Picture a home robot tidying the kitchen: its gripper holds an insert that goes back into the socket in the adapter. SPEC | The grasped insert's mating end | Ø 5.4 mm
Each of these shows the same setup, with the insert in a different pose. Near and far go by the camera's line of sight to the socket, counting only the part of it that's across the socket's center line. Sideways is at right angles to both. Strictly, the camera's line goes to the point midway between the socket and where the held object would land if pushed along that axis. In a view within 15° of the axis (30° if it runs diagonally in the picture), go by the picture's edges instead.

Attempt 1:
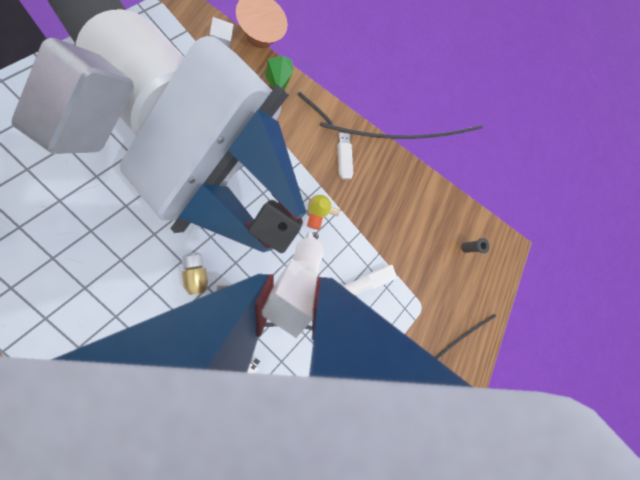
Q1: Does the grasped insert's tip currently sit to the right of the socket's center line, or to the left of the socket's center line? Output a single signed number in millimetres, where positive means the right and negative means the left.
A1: +20.9

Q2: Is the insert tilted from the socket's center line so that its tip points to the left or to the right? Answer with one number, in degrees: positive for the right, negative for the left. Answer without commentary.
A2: +2

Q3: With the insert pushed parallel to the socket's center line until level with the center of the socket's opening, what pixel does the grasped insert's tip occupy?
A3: (314, 235)

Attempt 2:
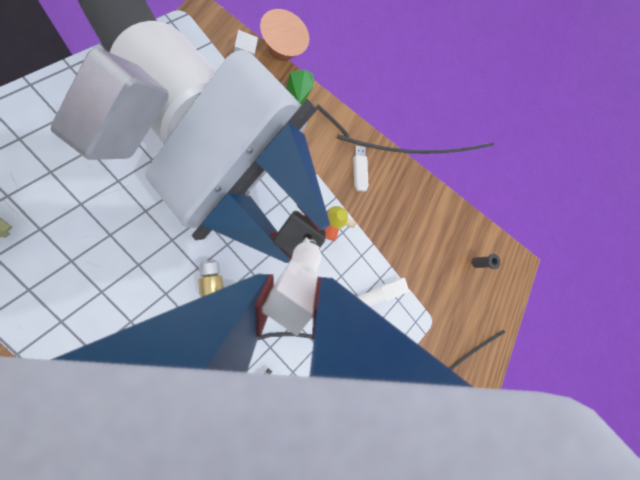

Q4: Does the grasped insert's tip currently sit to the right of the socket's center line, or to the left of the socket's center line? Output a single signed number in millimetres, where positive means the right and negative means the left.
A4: +3.3

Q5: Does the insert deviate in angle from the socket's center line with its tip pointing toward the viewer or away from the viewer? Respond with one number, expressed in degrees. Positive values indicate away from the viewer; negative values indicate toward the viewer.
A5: +2

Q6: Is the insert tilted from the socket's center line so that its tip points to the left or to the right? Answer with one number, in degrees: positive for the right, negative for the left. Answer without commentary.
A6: +1

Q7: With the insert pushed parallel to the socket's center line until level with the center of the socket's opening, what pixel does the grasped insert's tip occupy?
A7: (311, 242)

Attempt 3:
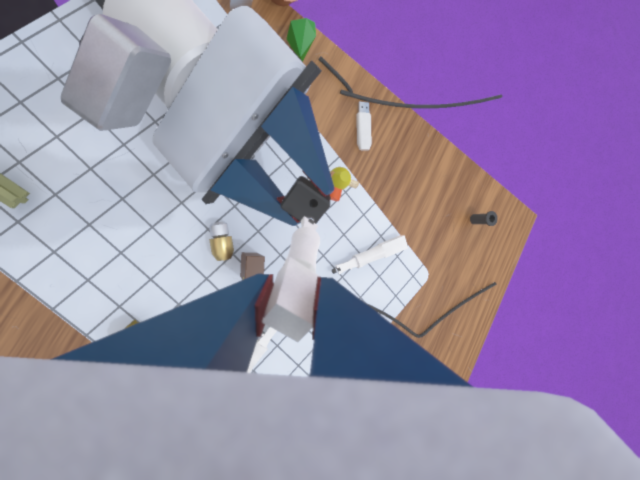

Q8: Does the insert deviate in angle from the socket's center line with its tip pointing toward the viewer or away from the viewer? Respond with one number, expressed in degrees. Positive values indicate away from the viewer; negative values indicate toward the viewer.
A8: 0

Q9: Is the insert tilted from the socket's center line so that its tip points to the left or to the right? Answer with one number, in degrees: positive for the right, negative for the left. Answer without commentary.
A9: 0

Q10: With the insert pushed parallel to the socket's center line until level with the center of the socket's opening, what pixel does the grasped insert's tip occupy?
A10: (312, 209)

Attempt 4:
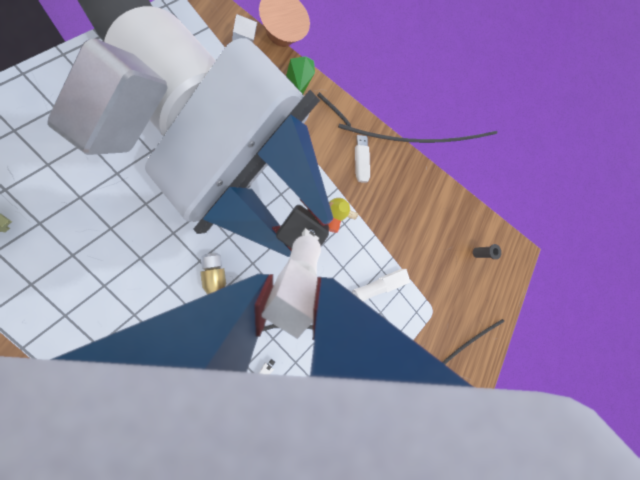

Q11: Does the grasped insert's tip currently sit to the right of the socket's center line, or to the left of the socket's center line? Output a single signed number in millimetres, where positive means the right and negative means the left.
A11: +0.2

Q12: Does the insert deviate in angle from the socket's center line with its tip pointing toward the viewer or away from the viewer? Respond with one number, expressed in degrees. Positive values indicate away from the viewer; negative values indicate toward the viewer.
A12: 0

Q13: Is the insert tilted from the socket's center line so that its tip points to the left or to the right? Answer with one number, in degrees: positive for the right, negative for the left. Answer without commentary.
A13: +1

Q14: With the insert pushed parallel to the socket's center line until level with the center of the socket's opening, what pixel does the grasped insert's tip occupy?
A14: (311, 232)

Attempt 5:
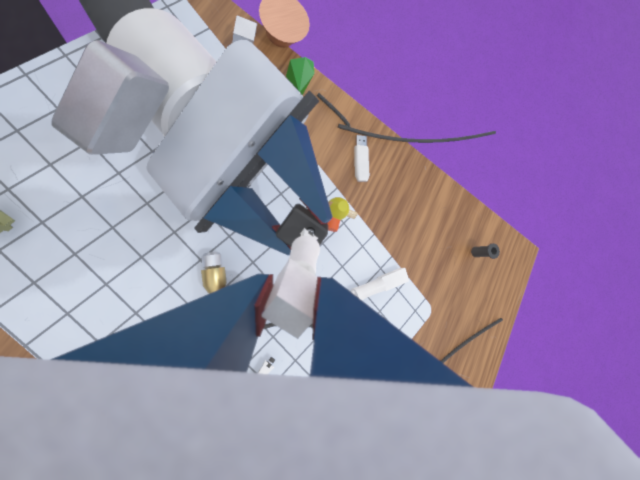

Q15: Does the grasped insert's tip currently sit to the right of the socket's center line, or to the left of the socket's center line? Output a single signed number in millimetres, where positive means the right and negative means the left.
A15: 0.0

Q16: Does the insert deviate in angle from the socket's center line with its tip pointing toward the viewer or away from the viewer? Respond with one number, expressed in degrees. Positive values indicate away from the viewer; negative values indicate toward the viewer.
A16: 0

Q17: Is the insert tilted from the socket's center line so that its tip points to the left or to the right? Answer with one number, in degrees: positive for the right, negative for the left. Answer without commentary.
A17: 0

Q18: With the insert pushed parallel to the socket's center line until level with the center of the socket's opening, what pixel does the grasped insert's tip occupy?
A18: (310, 231)

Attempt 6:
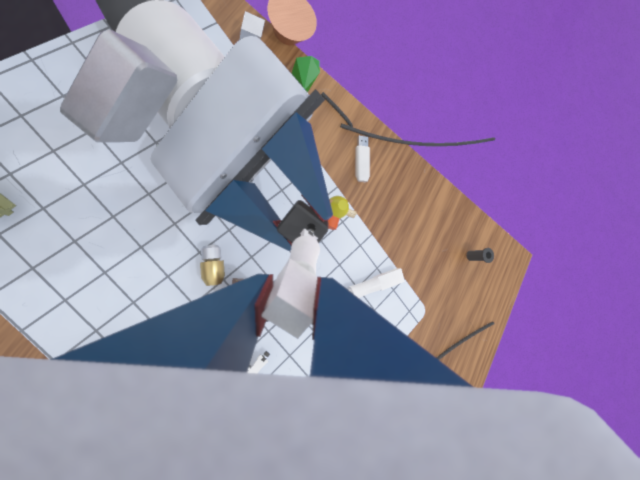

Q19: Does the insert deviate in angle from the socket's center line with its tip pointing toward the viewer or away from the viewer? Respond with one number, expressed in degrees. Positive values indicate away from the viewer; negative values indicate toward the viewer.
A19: 0

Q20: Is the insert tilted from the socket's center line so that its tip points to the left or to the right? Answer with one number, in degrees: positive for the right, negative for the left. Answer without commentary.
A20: 0

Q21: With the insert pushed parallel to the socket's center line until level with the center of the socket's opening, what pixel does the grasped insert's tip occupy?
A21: (310, 229)

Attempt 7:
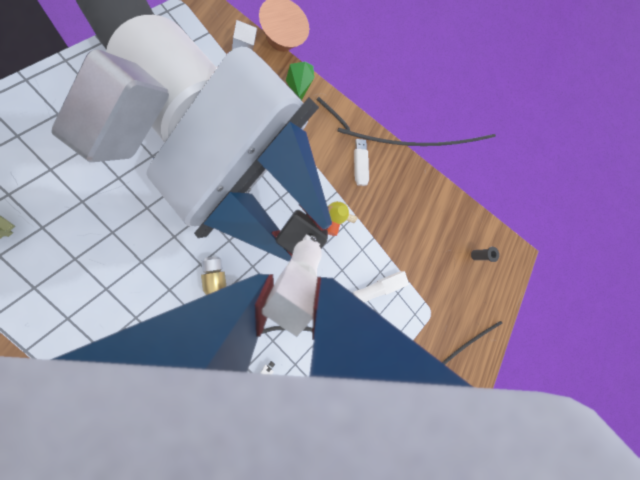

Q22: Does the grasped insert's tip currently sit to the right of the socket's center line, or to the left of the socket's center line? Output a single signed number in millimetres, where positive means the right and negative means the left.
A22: +1.6

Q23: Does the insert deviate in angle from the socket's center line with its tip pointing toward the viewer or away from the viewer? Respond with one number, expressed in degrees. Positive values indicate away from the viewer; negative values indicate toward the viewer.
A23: +3

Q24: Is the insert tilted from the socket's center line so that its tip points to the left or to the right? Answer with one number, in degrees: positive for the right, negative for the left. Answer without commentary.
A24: +2

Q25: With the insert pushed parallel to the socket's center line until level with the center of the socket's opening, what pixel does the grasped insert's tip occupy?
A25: (312, 238)

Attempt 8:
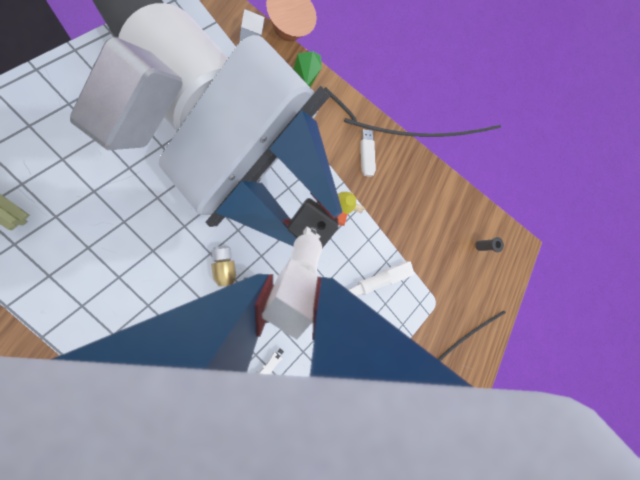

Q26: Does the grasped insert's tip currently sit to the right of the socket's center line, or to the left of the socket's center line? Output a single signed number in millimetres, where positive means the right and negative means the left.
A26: -4.8

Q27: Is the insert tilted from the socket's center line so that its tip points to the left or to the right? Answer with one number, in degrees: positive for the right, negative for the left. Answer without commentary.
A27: +1

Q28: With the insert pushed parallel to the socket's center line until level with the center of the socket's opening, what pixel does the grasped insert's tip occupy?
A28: (313, 226)
